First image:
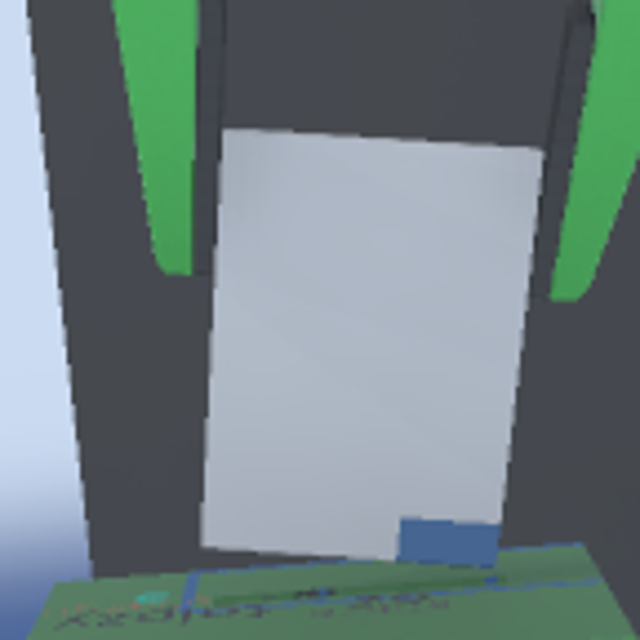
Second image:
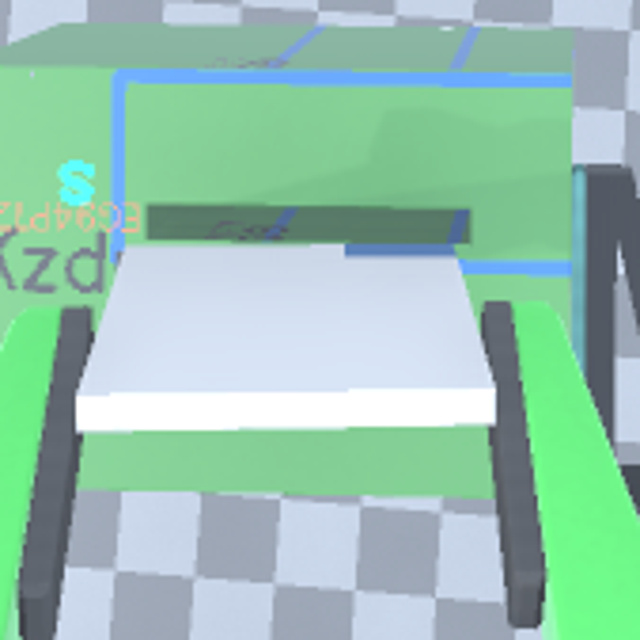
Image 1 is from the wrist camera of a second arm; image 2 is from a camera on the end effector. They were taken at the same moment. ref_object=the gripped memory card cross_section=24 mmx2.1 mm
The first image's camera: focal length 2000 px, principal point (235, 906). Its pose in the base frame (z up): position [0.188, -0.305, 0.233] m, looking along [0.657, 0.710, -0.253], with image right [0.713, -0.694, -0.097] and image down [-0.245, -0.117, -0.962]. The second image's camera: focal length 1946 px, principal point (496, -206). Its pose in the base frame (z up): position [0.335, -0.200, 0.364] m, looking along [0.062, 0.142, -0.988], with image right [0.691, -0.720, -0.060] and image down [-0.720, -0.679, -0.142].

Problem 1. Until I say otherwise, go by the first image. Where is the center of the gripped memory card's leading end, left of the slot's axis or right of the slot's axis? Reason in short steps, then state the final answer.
Leading end at (347, 555), slot at (360, 590)
Gap along the axis ≈ 3.4 mm
Pushed straight in, it lands at (350, 596)
Its miss has a component of 10.1 px left
Scale that way ≈ 12.09 px/mm
Offset = 10.1 / 12.09 = 0.8 mm
=> left

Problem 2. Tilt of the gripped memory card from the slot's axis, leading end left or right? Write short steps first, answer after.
Leading end at (347, 555)
30 mm back along its center line: (380, 167)
If it were straight, that would be at (323, 166)
The difference has a component of 57.0 px right
At about 13.24 px/mm, that's 57.0 / 13.24 = 4.3 mm
Its tail end leans asin(4.3 / 30) = 8° that way, so its leading end points left
=> left

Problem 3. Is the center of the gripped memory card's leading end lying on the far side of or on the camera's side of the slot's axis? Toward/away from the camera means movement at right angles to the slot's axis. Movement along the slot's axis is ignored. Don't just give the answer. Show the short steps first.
The first image: leading end at (347, 555), slot at (360, 590)
The second image: leading end at (290, 258), slot at (308, 223)
Let g be the gap along the axis, d the offset away from the first image's camera, and s the offset to the right in the first image
s ≈ -0.8 mm
In the first image it looks 2.9 mm out along the axis: 0.97 g + 0.24 d = 2.9
In the second image it looks 2.8 mm out along the axis: 0.24 g - 0.81 d - 0.53 s = 2.8
Solving: g = 3.5 mm, d = -1.9 mm
=> camera's side

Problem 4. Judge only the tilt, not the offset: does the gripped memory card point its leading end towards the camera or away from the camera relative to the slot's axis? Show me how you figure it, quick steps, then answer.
If it were straight, the gripped memory card would be seen about 77° from end-on
It's seen about 75° from end-on
Its tail end leans 77 - 75 = 2° towards the camera, so its leading end points away from the camera
=> away
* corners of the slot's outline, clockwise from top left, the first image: (213, 597), (507, 575), (510, 583), (212, 605)
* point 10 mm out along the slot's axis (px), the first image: (352, 469)
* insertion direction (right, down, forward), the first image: [0.08, 0.92, 0.38]
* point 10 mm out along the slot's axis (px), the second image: (288, 253)
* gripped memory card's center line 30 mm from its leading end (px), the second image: (288, 399)
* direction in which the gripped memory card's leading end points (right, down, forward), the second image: [-0.10, -0.04, 0.99]
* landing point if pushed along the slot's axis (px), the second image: (296, 248)

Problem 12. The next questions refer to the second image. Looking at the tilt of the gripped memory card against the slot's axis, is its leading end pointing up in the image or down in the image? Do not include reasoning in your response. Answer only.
up
